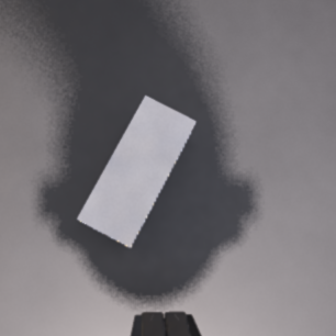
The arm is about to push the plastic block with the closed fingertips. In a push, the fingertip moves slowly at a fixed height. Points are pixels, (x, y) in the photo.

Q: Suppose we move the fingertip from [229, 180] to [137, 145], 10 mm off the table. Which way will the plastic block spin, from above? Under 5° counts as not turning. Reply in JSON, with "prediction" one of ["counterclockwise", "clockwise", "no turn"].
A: {"prediction": "counterclockwise"}
